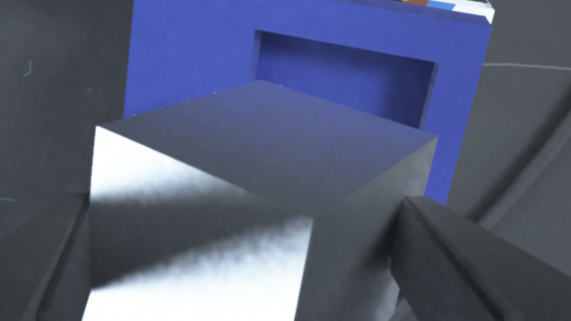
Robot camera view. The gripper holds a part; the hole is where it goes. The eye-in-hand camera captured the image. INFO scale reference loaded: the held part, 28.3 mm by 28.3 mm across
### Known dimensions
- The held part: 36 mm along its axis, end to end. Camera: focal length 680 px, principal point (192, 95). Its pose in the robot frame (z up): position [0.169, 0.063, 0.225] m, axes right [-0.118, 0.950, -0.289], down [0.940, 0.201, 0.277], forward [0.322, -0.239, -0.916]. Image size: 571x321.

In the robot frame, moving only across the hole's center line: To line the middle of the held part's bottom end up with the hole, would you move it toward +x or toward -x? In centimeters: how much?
-x, 0.16 cm
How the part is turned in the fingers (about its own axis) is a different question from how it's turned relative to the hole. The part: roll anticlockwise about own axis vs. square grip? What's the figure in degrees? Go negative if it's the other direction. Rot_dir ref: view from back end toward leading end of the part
-9
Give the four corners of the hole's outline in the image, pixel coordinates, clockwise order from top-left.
(254, 29), (439, 63), (398, 229), (230, 188)
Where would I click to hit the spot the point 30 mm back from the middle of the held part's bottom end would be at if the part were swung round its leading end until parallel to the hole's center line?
(295, 303)
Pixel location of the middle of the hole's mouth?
(327, 130)
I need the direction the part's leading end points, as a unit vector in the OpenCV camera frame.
[0.60, -0.17, 0.78]
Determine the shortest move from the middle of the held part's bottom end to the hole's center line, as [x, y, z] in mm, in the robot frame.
[-1.6, -2.4, 0.0]
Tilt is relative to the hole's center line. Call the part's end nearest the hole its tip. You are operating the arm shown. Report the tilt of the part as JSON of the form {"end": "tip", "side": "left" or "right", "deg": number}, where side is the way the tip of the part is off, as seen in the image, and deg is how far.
{"end": "tip", "side": "right", "deg": 21}
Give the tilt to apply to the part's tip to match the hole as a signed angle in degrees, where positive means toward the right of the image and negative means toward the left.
-21°
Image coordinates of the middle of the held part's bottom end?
(324, 192)
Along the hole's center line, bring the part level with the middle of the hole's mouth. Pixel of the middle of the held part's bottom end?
(338, 141)
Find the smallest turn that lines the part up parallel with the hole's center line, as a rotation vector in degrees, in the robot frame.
[-21, 1, 0]
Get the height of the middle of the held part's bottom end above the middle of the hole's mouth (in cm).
2.30 cm
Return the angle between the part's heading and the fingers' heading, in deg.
37°
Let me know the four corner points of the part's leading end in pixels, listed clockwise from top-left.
(261, 79), (438, 135), (393, 314), (234, 238)
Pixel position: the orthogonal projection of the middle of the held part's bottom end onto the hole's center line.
(311, 179)
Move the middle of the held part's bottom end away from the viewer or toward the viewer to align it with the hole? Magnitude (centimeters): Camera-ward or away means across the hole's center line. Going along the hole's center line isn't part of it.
toward, 0.14 cm
